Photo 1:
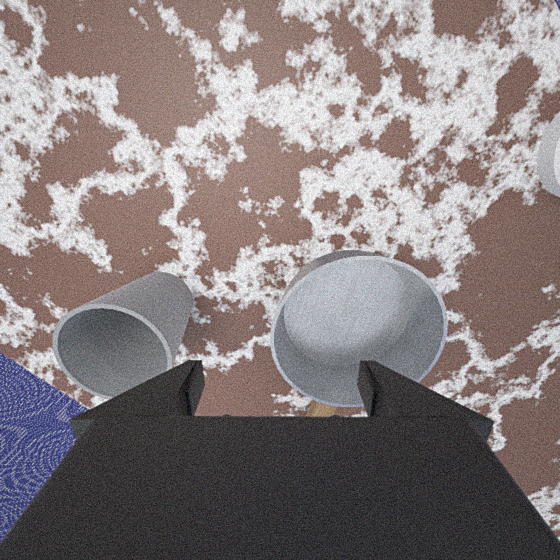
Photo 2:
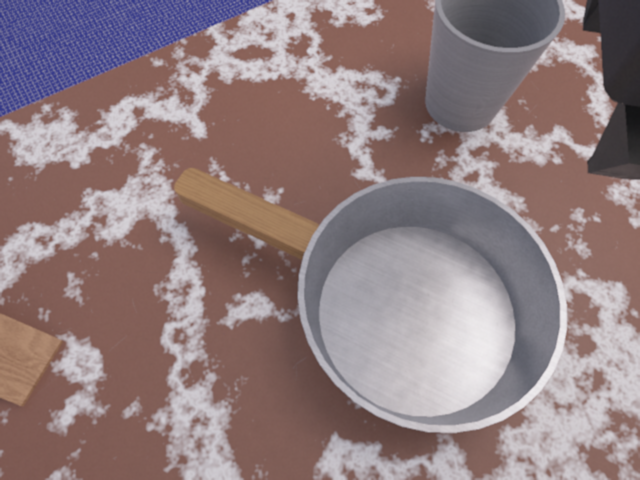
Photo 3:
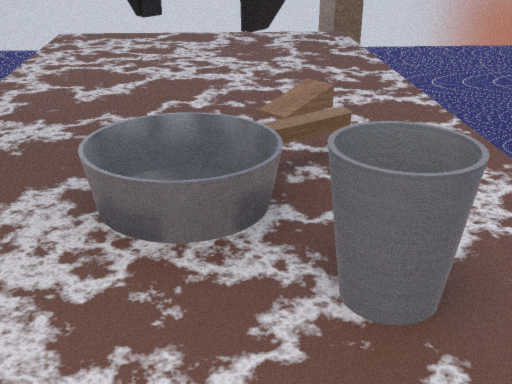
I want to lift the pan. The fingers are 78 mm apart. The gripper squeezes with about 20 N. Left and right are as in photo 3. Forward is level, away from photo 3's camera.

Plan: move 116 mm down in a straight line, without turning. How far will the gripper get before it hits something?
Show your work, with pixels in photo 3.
Path of the gripper's tip: (198, 22) to (204, 199)
Height above the table: 157 mm to 41 mm
Nothing is in the way.
Answer: All the way
